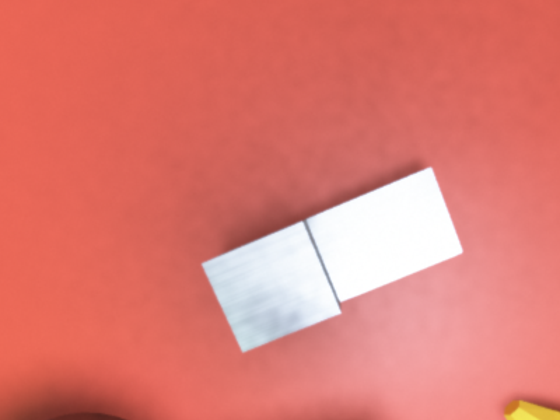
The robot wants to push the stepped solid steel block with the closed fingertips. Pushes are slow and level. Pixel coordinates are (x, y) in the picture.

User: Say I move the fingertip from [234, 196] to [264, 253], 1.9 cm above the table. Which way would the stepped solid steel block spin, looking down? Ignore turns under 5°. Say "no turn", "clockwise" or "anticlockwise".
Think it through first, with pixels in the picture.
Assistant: In the picture, it goes mostly down.
The center of mass is at [315, 264].
The push's line passes left of the center of mass.
Pushing down, left of the center of mass, turns it counterclockwise.
Answer: anticlockwise
